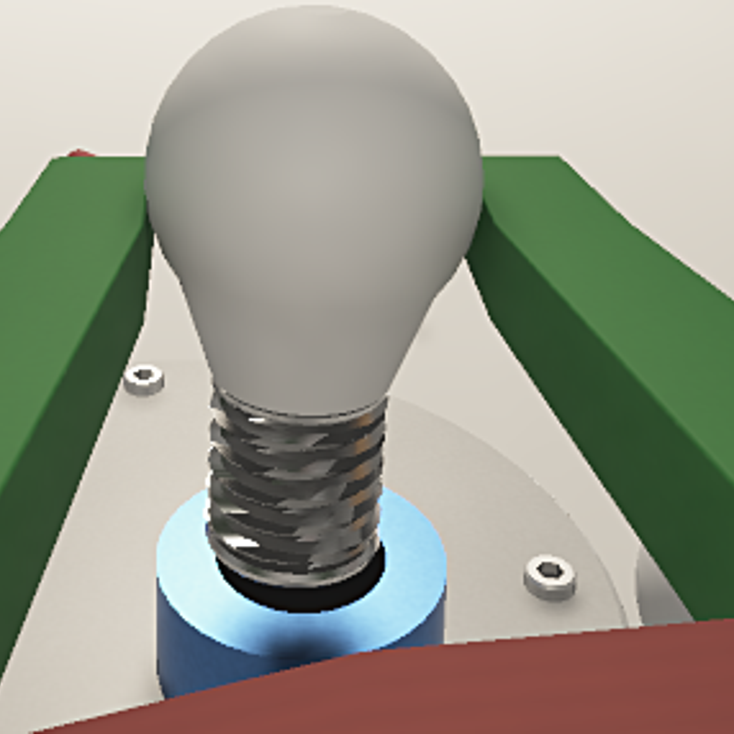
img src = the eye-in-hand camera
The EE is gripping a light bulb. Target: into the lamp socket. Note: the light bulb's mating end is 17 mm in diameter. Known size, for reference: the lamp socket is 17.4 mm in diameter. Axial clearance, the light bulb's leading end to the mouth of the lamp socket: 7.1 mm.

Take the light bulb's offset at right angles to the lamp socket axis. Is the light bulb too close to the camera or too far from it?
Too close
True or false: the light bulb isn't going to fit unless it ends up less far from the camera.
False
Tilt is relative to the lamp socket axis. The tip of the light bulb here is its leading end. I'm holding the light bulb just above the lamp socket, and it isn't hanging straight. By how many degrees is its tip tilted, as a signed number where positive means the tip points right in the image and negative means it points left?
-2°
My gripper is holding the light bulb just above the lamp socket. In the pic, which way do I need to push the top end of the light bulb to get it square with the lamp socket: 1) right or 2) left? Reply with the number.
2
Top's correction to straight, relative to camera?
4° toward the camera.
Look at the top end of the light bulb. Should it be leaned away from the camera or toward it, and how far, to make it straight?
Toward the camera, 4 degrees
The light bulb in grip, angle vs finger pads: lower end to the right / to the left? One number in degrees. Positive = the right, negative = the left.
-3
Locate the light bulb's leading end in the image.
(290, 537)
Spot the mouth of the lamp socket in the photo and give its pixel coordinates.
(300, 553)
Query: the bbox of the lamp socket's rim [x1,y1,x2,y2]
[215, 501, 386, 613]
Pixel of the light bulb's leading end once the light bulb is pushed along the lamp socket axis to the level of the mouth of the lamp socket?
(289, 601)
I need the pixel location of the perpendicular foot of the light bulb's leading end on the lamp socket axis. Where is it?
(301, 492)
